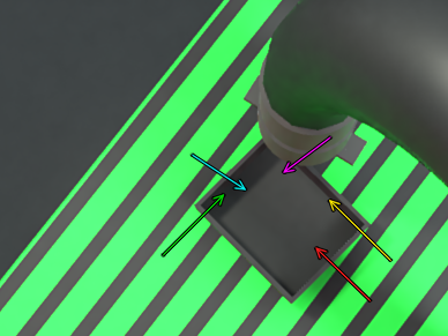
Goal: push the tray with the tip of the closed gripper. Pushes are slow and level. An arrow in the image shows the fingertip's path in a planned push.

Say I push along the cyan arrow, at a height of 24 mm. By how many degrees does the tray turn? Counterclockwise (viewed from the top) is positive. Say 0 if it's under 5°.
0
